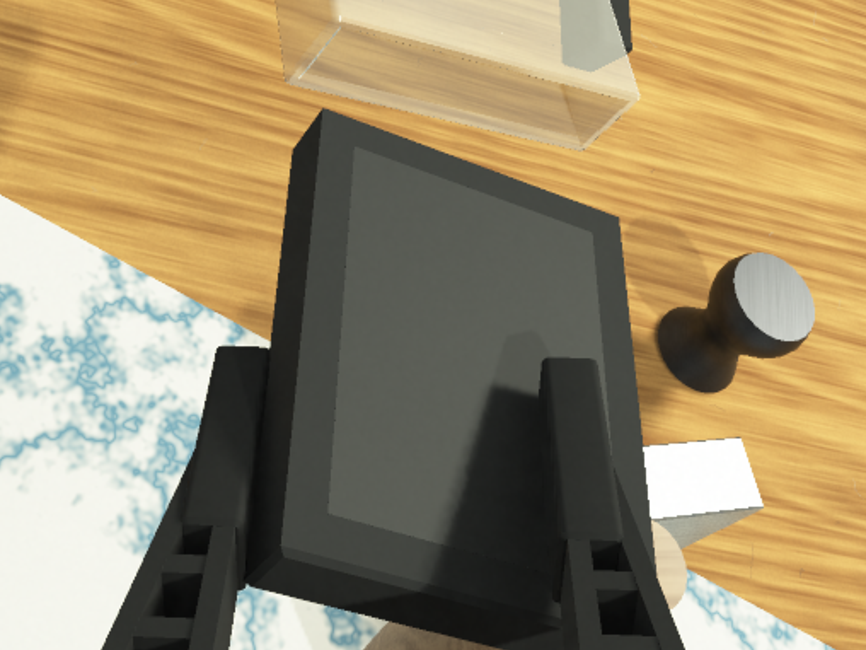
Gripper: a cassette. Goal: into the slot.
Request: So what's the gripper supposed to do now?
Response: Tilt the cassette's tail end 9 deg to the right and 9 deg further from the camera, pivoting on its leading end. Turn it 3 deg clockwise, as seen from its tail end. Move the cassette 3.8 mm to the right and 4.4 mm nearer to the camera. Then slide it straight in.
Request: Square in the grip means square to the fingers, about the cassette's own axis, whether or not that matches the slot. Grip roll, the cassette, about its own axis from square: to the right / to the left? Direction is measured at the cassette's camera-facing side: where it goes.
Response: right
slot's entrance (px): [469, 91]
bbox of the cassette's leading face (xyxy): [300, 108, 611, 244]
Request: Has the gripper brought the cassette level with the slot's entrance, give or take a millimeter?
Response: no
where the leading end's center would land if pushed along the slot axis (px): [445, 115]
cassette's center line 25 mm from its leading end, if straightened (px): [495, 356]
